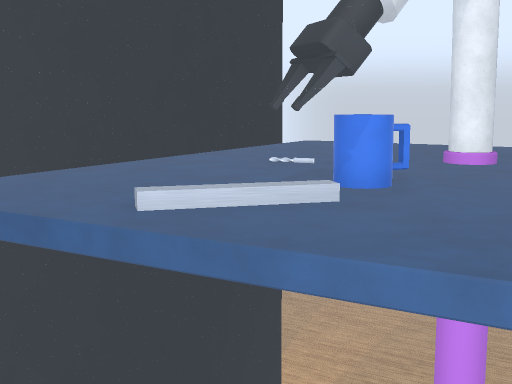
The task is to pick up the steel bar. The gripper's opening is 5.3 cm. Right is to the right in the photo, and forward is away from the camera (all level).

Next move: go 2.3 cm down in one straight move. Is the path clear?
Yes
